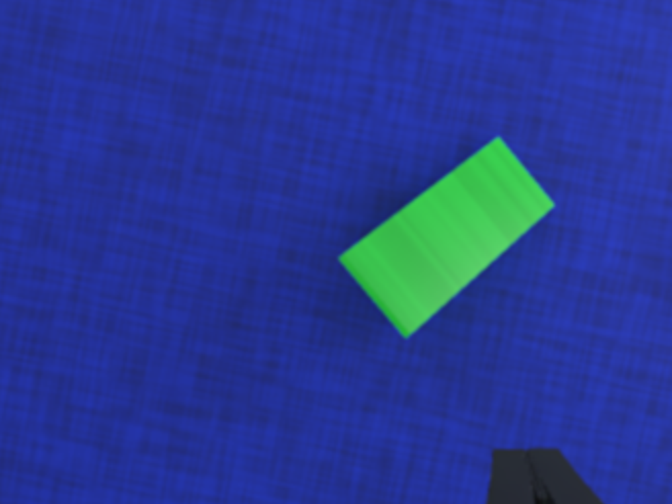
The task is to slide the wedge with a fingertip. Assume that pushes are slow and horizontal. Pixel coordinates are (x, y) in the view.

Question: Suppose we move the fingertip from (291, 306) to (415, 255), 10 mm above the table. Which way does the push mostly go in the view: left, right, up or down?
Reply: right

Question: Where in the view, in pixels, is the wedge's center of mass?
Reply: (433, 248)

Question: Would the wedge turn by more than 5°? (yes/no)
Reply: no
